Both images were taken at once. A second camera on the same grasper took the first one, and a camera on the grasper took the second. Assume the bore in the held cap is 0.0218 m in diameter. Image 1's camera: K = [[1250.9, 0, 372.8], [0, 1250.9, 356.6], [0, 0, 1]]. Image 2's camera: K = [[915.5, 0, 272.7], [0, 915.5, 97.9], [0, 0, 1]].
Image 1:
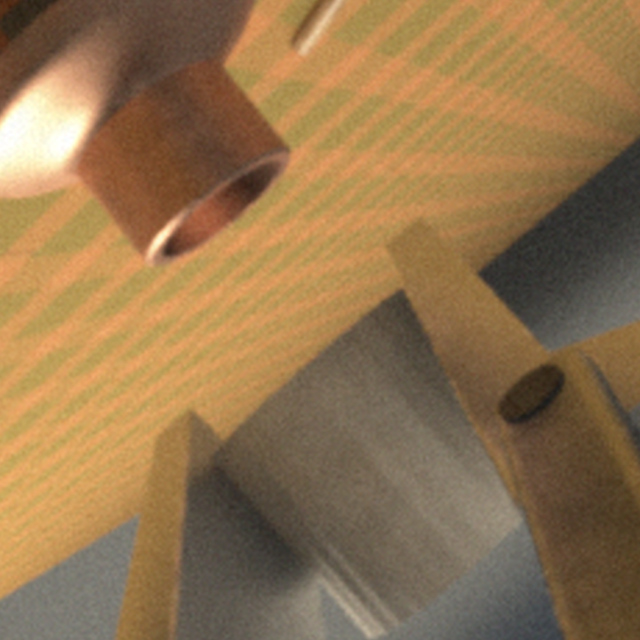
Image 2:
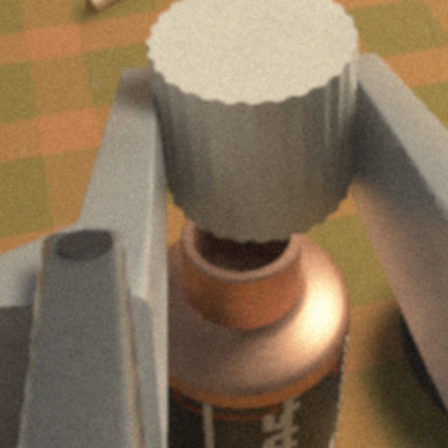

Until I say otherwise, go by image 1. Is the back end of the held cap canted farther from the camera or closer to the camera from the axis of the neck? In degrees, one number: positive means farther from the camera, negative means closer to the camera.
0.4
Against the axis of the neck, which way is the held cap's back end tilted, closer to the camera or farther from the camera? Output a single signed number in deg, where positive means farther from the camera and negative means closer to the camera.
0.4
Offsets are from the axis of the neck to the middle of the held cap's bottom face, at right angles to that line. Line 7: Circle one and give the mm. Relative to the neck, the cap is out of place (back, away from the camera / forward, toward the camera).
Forward, toward the camera, 6 mm
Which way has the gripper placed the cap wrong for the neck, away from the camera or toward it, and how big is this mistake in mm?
Toward the camera, 6 mm.
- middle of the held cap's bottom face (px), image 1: (311, 371)
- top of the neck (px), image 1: (222, 210)
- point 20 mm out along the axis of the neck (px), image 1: (336, 351)
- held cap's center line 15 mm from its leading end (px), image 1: (407, 479)
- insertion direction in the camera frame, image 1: [-0.63, -0.78, 0.05]
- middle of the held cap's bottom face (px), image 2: (259, 171)
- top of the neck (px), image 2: (241, 233)
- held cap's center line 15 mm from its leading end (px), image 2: (255, 92)
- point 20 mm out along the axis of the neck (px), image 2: (240, 144)
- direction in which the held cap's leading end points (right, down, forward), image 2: [0.03, 0.77, 0.64]
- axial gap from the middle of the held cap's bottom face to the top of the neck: 20 mm
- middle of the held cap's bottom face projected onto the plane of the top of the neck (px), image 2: (259, 262)
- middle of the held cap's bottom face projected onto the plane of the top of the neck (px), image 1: (189, 220)
